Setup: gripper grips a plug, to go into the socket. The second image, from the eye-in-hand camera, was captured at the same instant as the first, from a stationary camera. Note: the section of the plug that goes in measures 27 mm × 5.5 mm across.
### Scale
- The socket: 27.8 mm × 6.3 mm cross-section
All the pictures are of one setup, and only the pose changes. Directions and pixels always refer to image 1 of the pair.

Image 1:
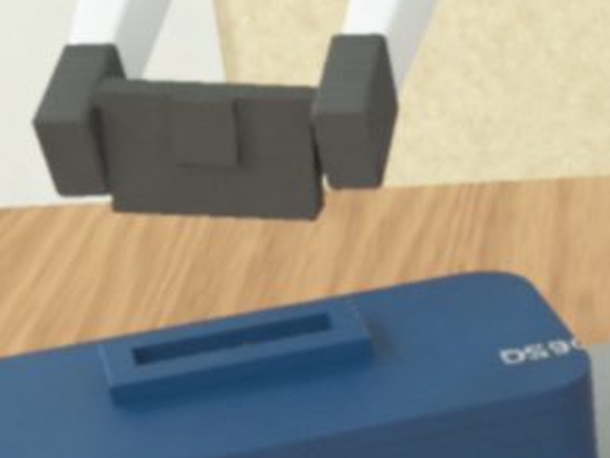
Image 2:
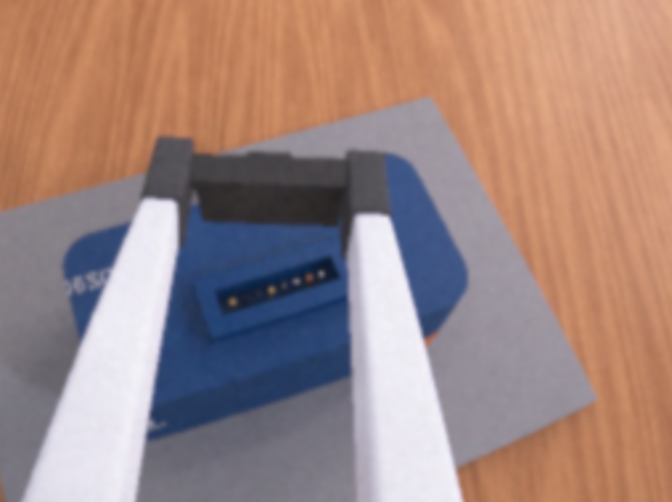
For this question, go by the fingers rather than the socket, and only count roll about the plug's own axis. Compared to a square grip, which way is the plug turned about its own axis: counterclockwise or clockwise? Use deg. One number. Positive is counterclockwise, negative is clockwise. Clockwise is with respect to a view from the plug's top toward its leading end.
0

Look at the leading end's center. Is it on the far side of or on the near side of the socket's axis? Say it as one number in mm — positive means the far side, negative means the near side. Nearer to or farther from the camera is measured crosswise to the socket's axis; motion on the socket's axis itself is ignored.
-6.7

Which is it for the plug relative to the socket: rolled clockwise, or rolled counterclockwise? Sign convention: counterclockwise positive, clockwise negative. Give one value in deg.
-23

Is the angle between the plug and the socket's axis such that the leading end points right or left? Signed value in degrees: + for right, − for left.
-4
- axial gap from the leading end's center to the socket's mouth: 21.4 mm

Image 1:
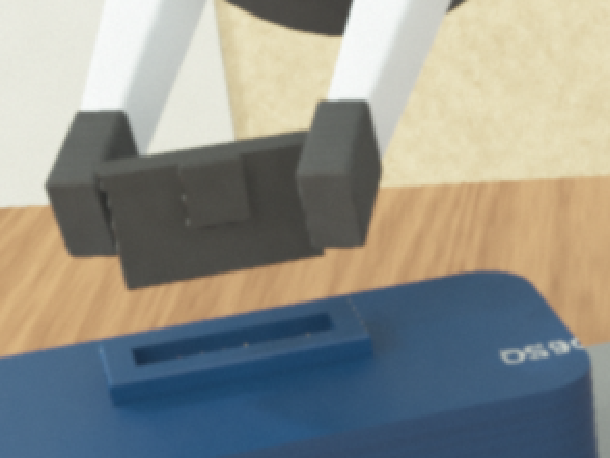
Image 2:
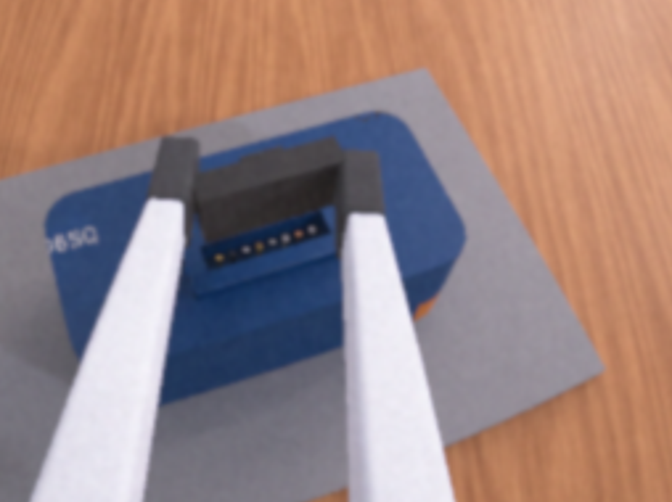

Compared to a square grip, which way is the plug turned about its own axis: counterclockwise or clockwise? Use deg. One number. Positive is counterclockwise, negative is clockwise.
+23

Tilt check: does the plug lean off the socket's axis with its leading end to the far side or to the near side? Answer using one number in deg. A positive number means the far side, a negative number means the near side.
0

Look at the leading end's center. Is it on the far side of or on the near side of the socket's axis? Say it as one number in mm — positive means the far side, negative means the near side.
-0.1

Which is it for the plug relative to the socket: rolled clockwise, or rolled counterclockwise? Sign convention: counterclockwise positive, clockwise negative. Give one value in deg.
0

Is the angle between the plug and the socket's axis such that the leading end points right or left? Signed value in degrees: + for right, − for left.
0
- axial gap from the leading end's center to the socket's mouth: 10.8 mm

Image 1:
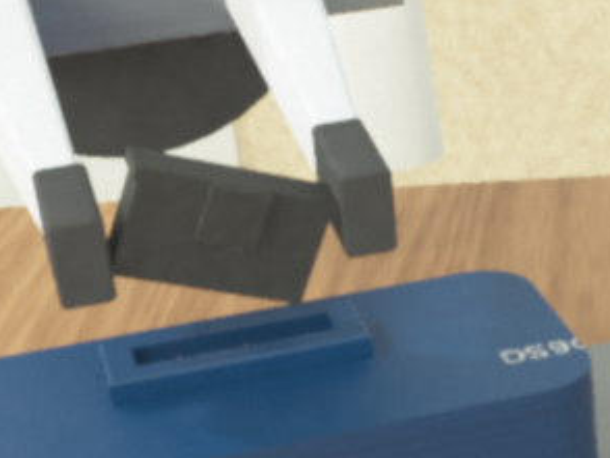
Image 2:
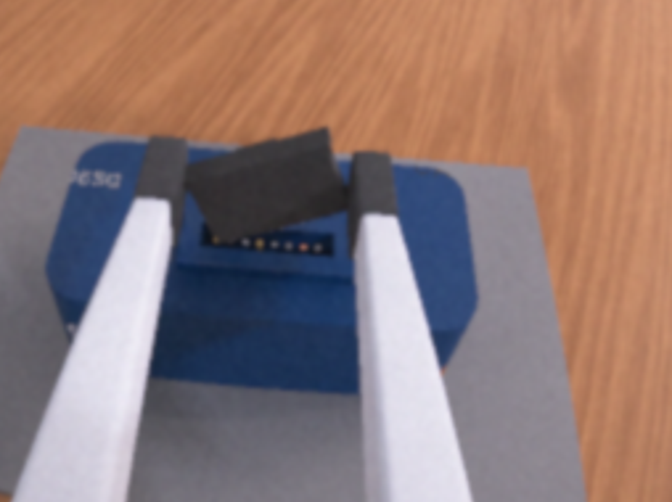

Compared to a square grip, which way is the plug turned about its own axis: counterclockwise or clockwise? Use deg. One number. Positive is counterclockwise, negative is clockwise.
+1

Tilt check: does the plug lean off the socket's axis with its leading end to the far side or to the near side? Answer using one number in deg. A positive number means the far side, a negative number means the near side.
+7

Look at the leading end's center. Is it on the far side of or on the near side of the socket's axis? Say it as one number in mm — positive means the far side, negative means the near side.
+0.9

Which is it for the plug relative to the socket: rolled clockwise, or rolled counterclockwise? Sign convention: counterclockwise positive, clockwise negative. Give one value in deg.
+4

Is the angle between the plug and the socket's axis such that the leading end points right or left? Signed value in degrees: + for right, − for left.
-24
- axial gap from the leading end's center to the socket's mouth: 8.7 mm

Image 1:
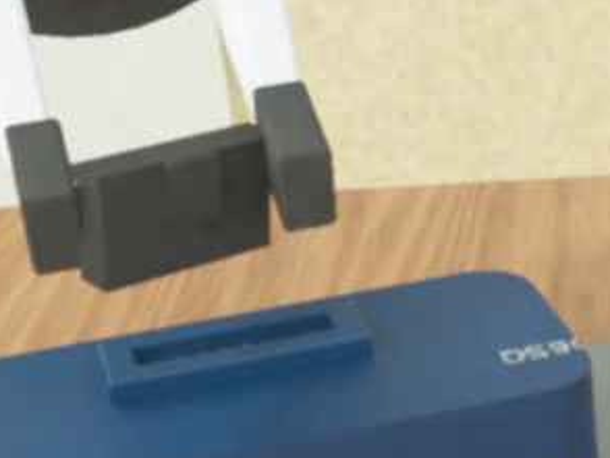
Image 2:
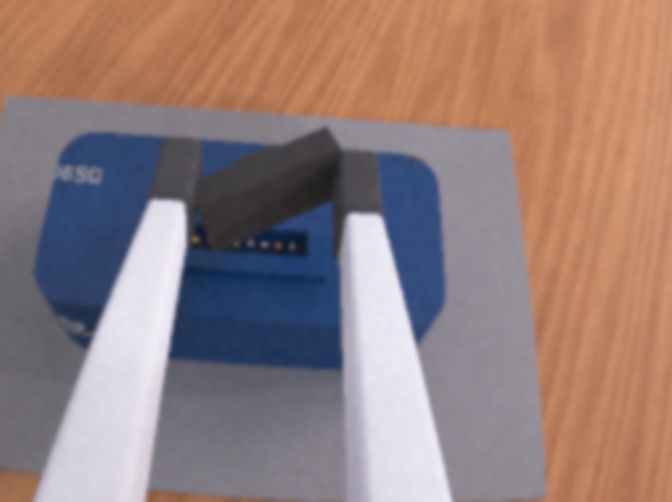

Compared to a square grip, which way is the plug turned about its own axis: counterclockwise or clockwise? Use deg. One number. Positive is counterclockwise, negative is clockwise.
+28

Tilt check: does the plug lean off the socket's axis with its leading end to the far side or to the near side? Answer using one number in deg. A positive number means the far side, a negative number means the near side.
+3

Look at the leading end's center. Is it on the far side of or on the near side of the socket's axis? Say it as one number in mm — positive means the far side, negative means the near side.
-0.2

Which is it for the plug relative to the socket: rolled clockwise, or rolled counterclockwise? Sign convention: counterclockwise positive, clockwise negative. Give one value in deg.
+28

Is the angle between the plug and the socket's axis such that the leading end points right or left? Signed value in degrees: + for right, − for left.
-8
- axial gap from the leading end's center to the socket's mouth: 12.3 mm
